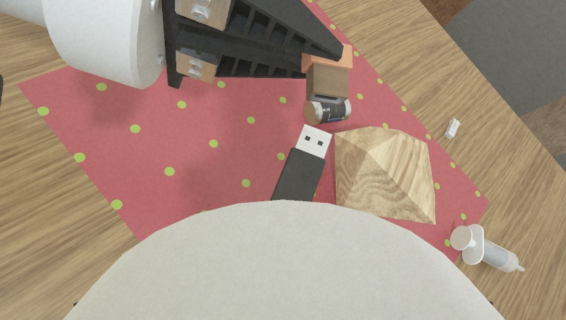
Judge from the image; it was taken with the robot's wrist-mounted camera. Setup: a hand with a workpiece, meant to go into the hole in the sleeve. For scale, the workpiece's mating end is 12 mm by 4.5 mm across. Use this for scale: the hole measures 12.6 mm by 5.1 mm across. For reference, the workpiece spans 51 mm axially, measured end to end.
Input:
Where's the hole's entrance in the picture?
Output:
(327, 99)

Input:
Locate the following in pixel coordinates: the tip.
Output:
(317, 131)

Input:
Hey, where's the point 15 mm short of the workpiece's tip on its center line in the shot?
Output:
(305, 163)

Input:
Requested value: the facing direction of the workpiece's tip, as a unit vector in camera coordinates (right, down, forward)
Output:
[0.36, -0.86, 0.36]

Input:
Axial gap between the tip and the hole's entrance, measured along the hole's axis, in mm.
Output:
13.9 mm

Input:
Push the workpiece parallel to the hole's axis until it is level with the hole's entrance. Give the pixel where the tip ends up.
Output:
(317, 99)

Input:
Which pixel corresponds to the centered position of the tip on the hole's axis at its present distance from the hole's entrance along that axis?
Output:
(327, 130)

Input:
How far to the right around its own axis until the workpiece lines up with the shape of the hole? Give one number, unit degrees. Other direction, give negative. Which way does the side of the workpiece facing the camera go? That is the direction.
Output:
13

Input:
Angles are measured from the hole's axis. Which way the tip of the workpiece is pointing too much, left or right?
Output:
It points too much to the right.

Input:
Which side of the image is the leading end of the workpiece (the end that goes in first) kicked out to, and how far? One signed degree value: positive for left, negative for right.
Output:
-19°

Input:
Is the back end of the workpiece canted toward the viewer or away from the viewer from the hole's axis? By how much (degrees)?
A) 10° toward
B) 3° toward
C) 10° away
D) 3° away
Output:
A

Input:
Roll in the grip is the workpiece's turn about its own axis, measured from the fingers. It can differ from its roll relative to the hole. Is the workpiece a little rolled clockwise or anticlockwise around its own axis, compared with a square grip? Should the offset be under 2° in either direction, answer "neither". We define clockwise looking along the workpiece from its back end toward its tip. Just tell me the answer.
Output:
clockwise
